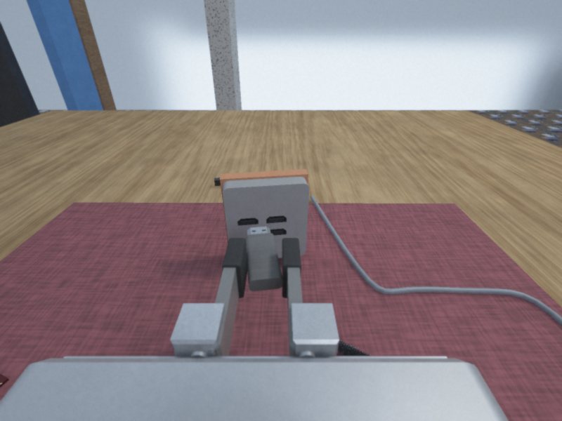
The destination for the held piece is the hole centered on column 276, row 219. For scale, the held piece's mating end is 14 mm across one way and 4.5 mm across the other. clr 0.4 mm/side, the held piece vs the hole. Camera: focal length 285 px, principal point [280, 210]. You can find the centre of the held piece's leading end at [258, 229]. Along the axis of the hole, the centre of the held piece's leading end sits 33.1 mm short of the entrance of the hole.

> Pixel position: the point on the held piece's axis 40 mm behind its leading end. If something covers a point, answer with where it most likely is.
[264, 275]
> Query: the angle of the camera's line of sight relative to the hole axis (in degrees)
34°
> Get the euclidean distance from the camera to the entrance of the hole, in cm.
21.4 cm
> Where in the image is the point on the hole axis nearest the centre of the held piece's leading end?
[282, 246]
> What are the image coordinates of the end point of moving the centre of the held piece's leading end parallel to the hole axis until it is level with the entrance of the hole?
[255, 203]
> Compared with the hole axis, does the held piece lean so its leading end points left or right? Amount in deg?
0°
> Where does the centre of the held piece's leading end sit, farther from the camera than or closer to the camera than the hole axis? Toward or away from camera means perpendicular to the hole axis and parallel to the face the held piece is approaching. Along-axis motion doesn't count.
closer
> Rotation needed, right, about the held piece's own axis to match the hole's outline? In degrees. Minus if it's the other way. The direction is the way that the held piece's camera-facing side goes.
0
